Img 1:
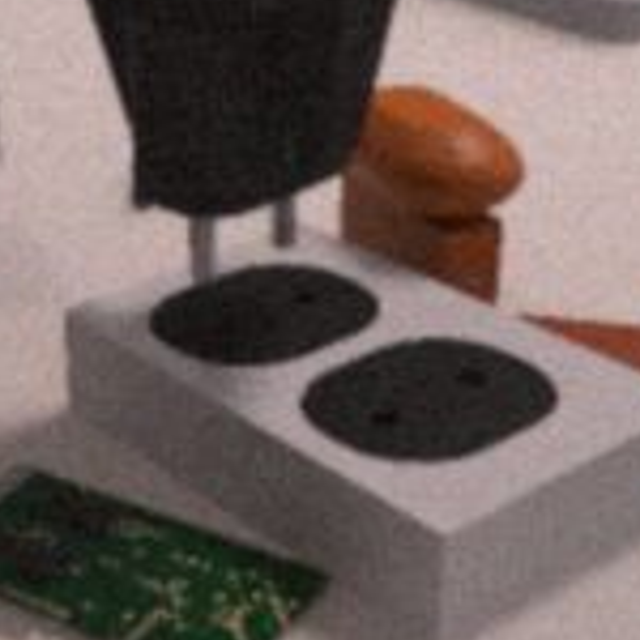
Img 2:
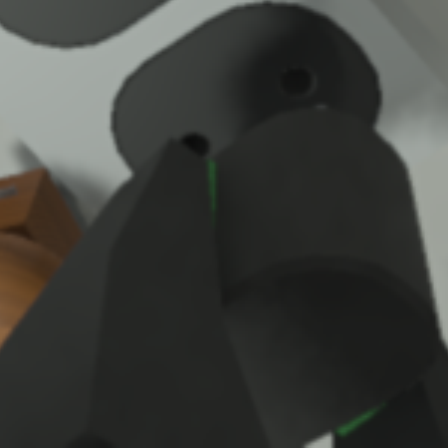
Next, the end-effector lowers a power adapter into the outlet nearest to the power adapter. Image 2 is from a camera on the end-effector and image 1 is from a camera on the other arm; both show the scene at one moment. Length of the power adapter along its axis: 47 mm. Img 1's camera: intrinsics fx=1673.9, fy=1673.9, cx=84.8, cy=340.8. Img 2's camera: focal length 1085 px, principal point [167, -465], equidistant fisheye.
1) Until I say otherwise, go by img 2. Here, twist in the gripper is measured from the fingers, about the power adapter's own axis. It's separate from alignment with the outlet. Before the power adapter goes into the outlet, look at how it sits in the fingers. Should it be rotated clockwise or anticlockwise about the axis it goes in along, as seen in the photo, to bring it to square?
It should be rotated anticlockwise.

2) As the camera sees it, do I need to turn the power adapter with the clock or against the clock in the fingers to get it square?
against

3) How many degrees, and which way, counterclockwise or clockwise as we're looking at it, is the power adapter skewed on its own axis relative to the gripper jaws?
8.1 degrees clockwise

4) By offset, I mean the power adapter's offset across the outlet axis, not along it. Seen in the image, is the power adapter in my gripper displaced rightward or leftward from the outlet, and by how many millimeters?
Rightward, 3.4 mm

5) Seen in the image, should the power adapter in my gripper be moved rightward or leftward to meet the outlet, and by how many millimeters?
Leftward, 3.4 mm

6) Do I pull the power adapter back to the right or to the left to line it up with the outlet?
left

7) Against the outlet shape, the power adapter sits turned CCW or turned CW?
CCW

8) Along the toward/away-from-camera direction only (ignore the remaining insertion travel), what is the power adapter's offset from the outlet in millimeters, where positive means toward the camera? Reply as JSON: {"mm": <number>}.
{"mm": -1.0}
